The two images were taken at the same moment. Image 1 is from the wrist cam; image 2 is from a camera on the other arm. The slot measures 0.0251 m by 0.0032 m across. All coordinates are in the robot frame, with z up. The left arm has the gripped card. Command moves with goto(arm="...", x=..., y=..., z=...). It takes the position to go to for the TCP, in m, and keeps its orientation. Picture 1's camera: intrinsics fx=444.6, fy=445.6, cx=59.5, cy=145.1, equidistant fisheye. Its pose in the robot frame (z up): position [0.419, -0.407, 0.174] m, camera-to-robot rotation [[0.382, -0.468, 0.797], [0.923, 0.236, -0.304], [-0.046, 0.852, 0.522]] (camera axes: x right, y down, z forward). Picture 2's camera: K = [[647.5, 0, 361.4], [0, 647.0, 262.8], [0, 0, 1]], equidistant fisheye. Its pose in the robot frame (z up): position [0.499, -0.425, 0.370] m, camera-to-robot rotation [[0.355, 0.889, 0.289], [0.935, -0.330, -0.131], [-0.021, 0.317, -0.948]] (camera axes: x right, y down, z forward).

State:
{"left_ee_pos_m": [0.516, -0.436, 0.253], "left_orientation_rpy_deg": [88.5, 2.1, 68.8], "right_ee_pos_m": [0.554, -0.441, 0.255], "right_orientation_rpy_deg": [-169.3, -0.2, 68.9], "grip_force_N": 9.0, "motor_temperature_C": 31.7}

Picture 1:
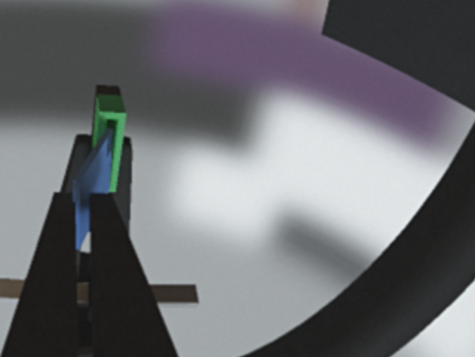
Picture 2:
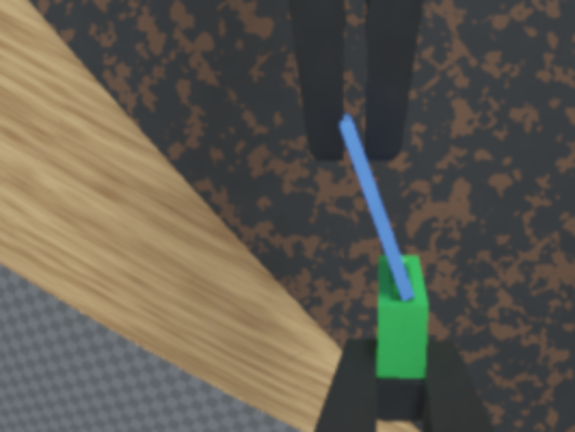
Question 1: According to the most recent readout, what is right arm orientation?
[-169.3, -0.2, 68.9]
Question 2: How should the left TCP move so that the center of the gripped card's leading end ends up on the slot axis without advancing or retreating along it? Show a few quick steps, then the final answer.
Now at [0.516, -0.436, 0.253]
Move by [0.000, 0.000, -0.002]
x: 0.516 + 0.000 = 0.516
y: -0.436 + 0.000 = -0.436
z: 0.253 - 0.002 = 0.251
Final answer: goto(arm="left", x=0.516, y=-0.436, z=0.251)
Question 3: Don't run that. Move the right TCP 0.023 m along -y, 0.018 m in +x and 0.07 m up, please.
goto(arm="right", x=0.572, y=-0.464, z=0.325)
